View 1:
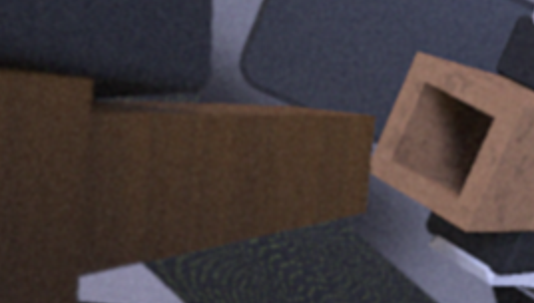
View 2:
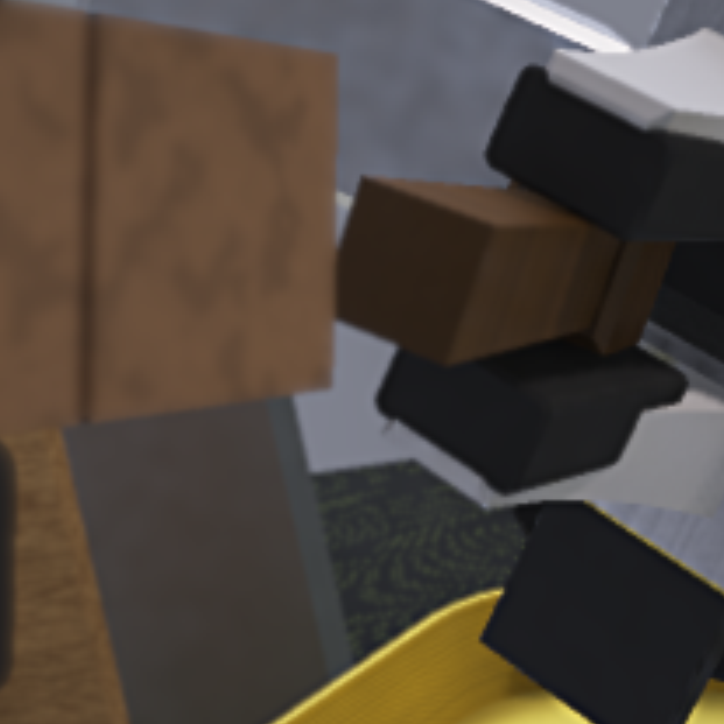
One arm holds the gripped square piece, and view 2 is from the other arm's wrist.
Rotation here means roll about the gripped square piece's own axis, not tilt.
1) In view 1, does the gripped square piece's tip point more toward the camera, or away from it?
away
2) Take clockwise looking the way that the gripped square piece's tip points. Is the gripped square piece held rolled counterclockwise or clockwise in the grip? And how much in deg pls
clockwise, 7 degrees
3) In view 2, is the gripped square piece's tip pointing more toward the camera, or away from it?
toward
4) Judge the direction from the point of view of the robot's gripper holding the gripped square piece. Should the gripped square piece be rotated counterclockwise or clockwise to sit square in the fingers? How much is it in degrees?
counterclockwise, 7 degrees
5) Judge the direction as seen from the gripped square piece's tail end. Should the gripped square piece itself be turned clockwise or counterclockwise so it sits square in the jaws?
counterclockwise
